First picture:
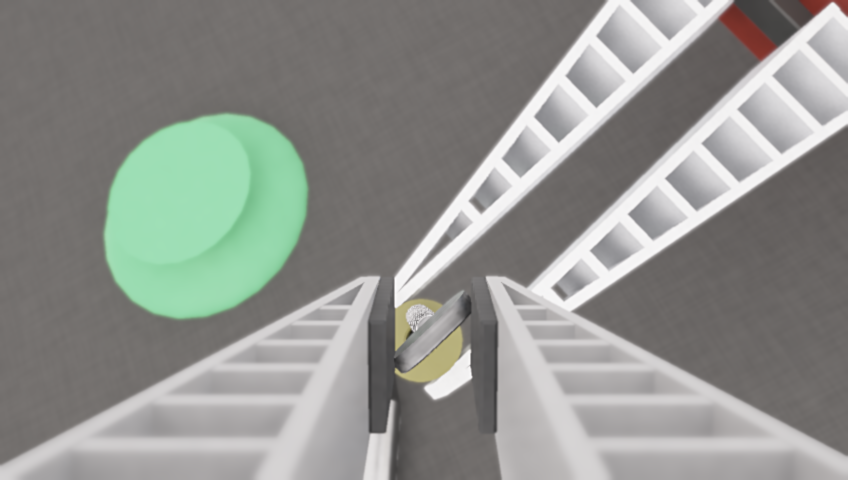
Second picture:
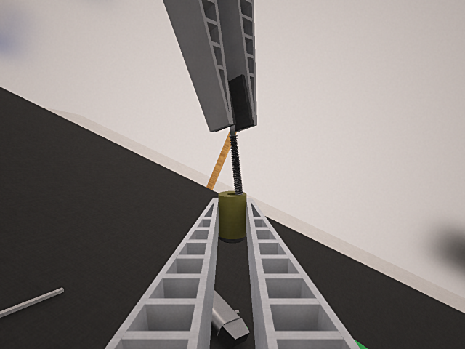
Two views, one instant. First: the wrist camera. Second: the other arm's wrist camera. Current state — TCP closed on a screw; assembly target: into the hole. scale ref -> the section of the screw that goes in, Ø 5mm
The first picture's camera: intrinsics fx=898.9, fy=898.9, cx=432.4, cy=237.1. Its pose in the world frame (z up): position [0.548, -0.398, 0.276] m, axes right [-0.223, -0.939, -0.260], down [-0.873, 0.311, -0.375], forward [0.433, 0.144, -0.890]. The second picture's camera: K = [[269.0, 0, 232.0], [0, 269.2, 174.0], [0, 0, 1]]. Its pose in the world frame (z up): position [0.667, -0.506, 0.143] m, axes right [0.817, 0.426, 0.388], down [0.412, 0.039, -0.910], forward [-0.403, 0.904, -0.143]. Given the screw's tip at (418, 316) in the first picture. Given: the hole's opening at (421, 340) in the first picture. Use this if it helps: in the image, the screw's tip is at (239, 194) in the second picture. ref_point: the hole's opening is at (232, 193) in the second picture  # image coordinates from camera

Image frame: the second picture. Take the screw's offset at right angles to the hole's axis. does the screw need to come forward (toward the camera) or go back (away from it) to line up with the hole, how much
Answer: back, 2.8 mm
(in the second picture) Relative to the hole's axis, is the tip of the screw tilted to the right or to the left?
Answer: right
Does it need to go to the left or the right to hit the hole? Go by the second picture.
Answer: left
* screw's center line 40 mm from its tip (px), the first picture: (433, 332)
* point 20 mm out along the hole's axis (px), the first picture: (419, 342)
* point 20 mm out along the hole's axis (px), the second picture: (232, 159)
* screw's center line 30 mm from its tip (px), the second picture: (233, 141)
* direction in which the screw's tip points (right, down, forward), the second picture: [0.10, 0.98, 0.15]
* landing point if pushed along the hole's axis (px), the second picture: (239, 194)
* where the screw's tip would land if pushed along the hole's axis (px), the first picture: (418, 316)
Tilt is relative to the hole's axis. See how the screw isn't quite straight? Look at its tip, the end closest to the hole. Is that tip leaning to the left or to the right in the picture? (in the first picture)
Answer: Left
